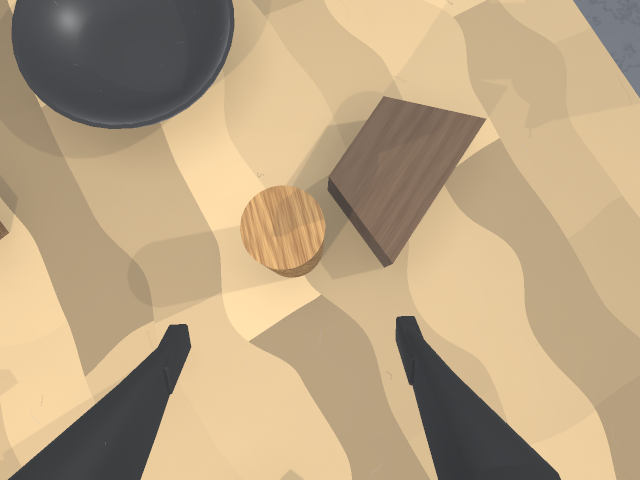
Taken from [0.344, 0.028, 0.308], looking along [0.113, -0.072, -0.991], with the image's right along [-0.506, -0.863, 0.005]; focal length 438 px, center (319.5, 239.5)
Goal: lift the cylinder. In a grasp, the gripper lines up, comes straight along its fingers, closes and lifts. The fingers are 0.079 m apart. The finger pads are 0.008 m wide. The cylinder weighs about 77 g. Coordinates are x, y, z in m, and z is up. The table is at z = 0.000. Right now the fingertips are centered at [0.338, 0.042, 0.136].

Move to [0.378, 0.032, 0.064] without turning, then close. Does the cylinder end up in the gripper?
Yes
